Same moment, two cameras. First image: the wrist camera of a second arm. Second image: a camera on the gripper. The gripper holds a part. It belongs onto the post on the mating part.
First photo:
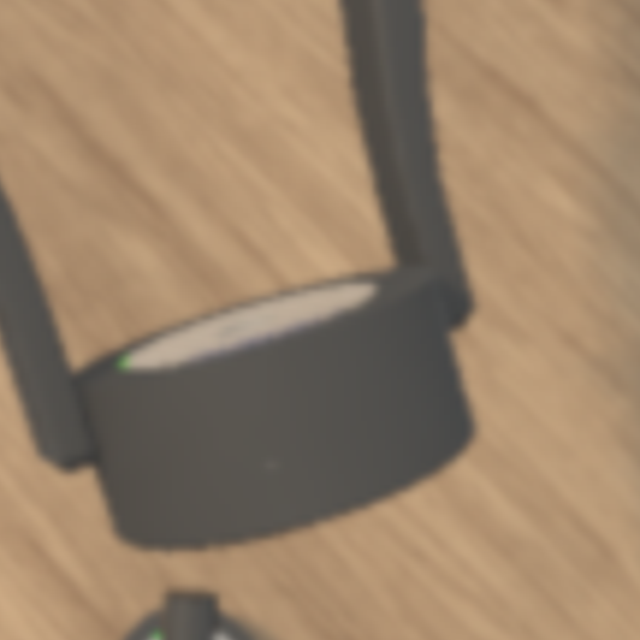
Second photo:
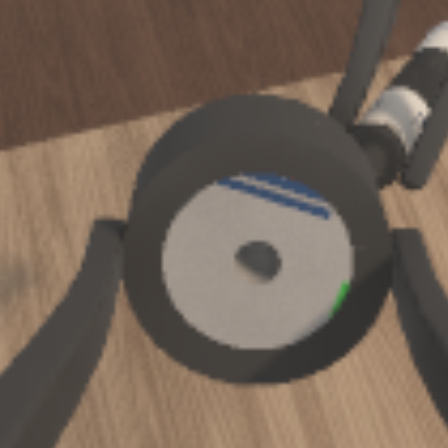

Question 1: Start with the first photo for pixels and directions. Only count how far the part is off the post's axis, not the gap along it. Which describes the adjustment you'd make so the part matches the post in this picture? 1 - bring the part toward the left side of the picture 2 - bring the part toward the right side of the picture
1
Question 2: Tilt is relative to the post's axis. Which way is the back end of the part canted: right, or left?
It's canted left.
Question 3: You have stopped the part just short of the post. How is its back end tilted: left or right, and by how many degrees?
Left, 19.1°
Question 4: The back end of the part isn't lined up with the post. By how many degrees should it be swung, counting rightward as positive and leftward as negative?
+19.1°
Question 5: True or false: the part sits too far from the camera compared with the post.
True
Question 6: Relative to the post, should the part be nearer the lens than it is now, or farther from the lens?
Nearer
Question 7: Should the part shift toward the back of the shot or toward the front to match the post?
Toward the front
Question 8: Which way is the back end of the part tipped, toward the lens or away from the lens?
Toward the lens
